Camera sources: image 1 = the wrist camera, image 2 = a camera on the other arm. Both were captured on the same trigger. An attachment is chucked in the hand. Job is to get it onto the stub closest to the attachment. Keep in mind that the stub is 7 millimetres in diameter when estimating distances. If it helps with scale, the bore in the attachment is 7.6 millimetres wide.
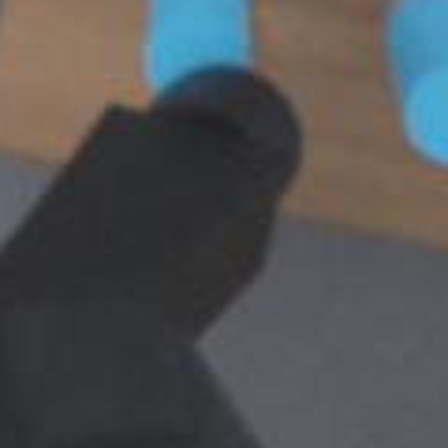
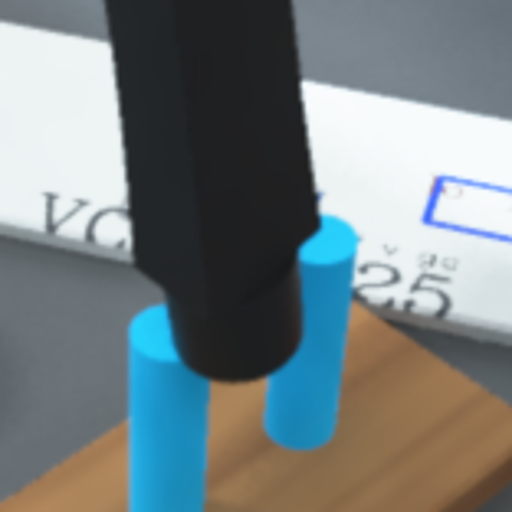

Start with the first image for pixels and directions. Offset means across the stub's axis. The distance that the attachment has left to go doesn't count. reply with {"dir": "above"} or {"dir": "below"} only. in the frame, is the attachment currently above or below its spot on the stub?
{"dir": "below"}
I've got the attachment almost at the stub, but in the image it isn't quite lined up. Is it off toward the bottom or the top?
bottom
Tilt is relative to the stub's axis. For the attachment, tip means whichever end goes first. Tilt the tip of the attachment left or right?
Left
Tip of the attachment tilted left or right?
Right
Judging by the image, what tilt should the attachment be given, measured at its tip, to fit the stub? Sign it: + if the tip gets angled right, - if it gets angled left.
-13°
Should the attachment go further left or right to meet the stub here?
left
